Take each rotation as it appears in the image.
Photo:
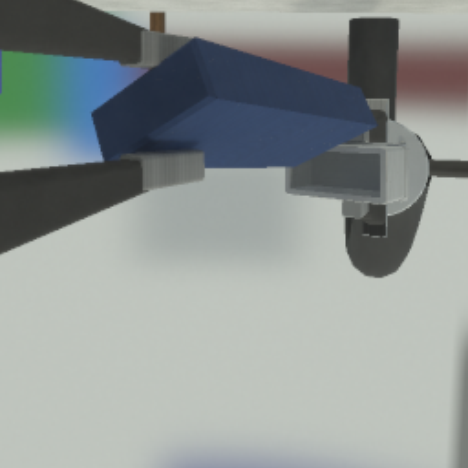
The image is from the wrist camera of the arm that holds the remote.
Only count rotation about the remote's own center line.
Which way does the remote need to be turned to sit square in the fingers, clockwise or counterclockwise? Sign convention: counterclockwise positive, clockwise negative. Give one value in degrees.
-27
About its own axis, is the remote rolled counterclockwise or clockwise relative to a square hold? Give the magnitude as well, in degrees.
counterclockwise, 27°
